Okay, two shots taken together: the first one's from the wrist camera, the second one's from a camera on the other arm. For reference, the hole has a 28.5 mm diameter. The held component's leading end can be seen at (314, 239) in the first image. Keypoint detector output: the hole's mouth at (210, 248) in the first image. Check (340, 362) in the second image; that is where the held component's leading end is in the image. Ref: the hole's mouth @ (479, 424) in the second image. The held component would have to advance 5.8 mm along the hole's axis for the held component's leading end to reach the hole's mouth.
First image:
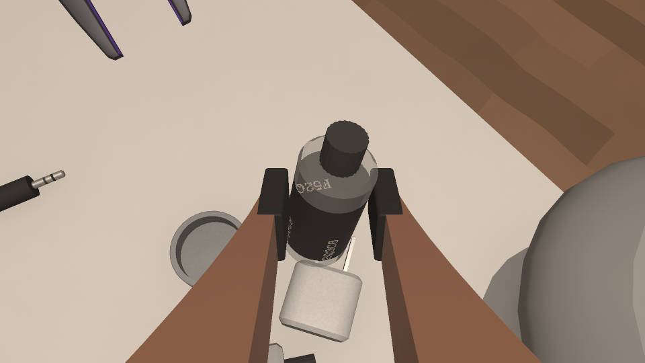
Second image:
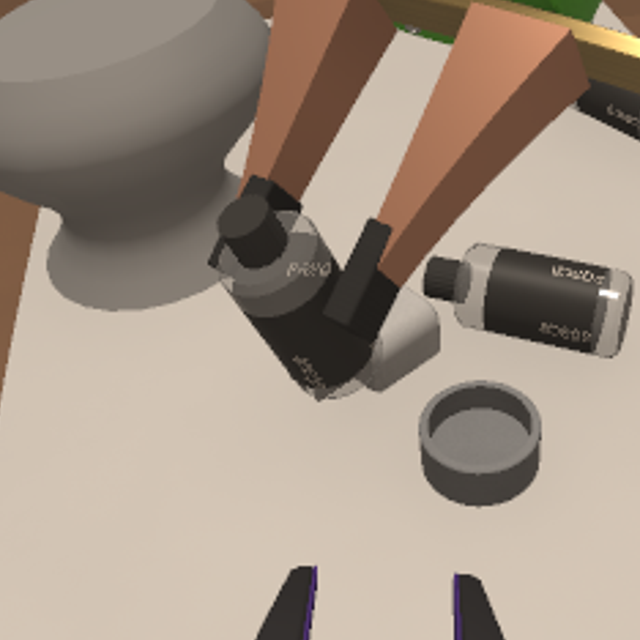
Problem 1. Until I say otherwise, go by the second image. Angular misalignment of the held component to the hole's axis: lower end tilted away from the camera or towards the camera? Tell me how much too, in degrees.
Away, 9°
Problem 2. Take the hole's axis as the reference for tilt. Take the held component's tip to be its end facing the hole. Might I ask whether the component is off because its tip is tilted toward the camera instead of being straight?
No
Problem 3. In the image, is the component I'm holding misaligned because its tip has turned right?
Yes
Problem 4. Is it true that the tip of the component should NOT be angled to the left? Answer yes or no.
no
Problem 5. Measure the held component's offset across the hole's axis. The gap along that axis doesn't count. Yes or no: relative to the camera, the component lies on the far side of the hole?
Yes
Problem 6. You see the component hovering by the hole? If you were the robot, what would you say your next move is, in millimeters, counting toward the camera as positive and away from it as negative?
+23.7 mm
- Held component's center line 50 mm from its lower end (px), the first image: (338, 165)
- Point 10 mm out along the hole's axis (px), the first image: (206, 243)
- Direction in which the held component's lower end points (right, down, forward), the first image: [-0.18, 0.59, 0.79]
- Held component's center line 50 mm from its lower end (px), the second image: (267, 252)
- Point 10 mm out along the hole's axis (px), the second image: (479, 399)
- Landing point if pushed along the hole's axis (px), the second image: (343, 376)
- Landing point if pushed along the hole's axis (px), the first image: (313, 243)
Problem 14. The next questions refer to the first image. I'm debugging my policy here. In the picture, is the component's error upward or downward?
Upward
